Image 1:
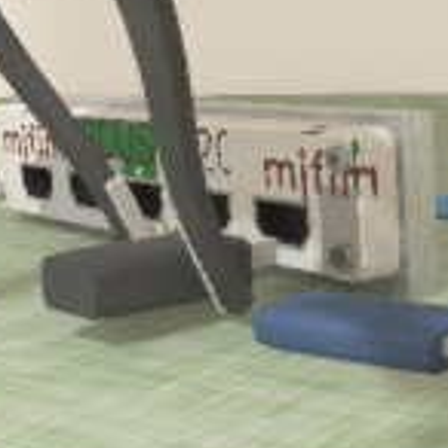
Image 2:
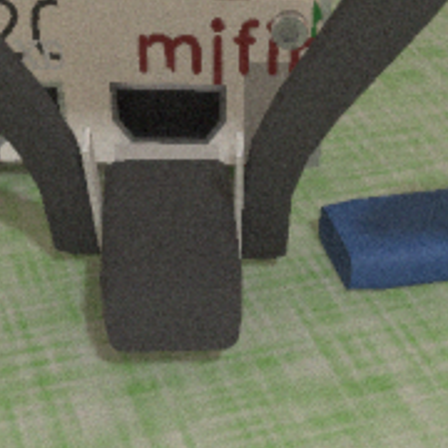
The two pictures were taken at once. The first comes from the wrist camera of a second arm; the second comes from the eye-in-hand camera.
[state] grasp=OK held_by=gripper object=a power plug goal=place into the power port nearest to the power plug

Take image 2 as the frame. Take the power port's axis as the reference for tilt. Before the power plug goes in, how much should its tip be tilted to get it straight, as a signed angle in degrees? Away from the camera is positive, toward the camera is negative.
-3°
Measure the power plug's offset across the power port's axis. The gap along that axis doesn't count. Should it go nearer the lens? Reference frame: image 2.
Yes
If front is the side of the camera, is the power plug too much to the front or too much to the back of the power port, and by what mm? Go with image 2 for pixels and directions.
Too much to the back, 5.6 mm.
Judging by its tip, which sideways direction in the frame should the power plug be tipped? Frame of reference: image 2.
Right
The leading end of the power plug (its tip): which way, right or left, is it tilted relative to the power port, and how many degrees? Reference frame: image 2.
Left, 3°
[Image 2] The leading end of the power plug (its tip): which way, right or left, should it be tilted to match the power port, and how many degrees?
Right, 3°
